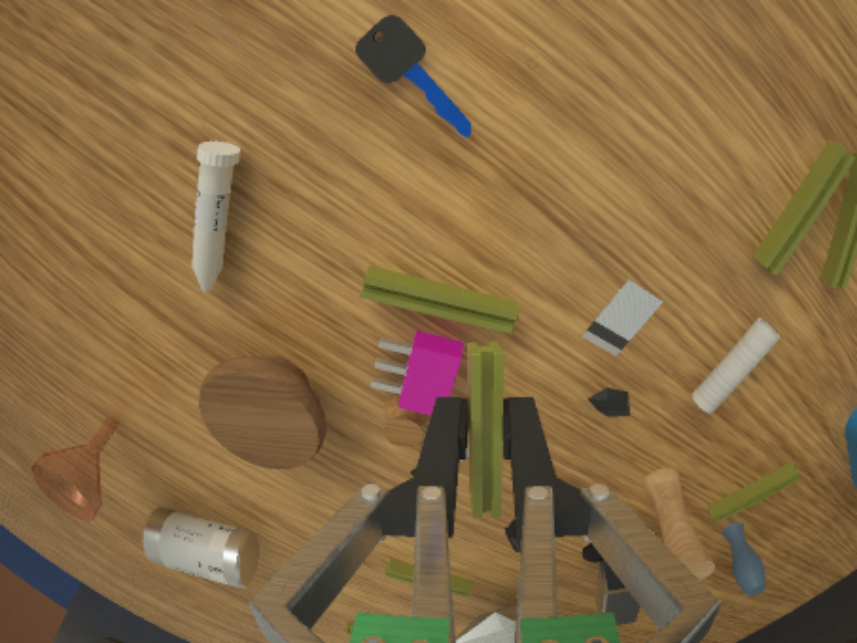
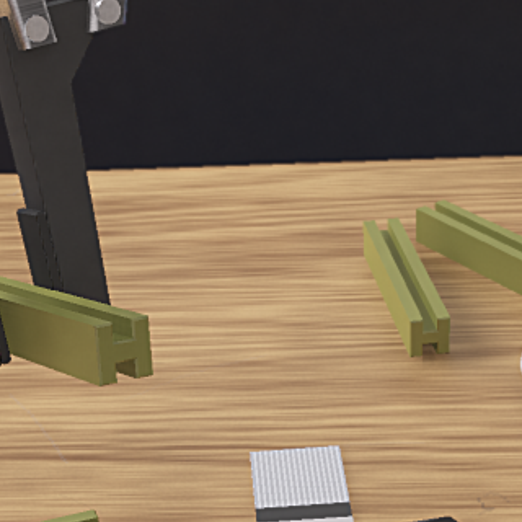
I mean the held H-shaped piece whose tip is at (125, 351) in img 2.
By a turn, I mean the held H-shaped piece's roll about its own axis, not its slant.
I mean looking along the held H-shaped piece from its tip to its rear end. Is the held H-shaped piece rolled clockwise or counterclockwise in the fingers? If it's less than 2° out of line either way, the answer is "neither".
Clockwise

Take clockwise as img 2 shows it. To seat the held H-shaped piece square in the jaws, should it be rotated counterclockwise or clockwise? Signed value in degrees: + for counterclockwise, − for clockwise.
+8

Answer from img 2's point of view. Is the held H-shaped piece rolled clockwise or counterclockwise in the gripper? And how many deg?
Clockwise, 8°

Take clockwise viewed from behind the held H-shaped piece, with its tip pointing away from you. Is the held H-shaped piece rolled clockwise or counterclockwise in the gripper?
Counterclockwise
